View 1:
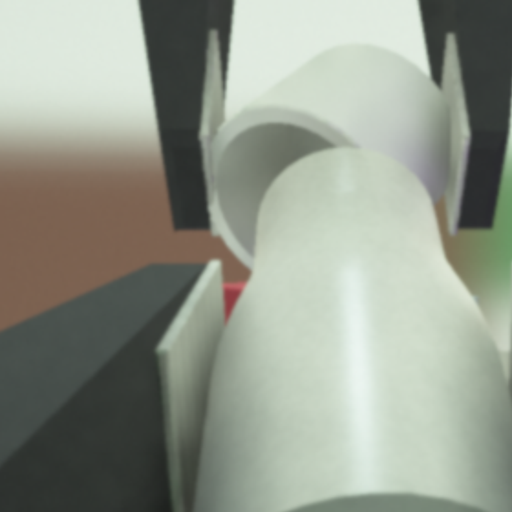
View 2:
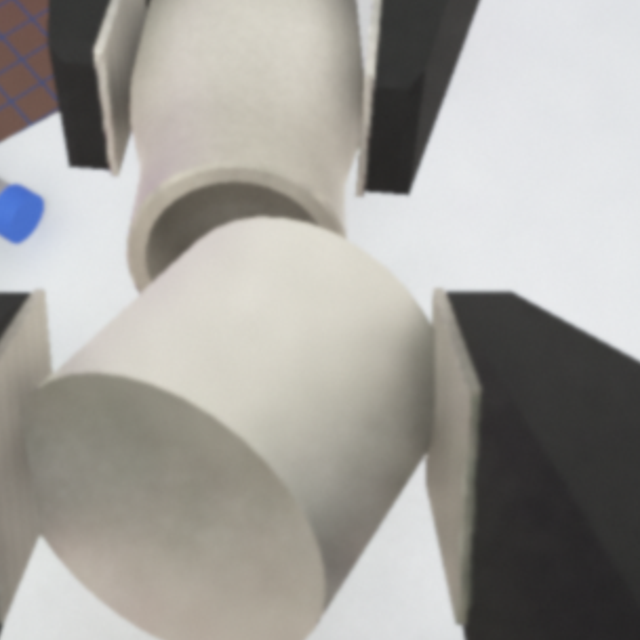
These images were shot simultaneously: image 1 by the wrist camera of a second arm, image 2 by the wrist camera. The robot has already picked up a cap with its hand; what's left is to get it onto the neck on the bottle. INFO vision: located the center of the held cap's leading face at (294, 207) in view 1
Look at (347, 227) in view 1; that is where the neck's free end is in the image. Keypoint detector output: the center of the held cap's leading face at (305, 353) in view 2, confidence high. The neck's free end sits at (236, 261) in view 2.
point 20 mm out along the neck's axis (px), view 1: (342, 154)
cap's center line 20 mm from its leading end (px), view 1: (362, 143)
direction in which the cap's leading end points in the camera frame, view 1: [-0.37, 0.51, -0.77]
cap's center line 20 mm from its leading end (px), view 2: (181, 500)
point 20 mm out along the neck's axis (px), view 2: (226, 407)
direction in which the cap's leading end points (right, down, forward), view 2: [0.46, -0.53, 0.71]
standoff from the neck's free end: 10 mm
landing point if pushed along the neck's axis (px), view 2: (304, 284)
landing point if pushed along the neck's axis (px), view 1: (293, 248)
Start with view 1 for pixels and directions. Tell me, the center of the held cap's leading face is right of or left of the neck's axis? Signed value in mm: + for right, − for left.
-6
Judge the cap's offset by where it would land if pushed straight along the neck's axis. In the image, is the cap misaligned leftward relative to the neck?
Yes
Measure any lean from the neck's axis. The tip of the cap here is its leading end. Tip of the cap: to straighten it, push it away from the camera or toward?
Toward
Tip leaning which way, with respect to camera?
Away from the camera.
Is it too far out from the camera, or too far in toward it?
Too far out from the camera, 3 mm.
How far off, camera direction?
3 mm too far from the camera.
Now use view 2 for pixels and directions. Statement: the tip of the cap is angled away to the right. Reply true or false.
true
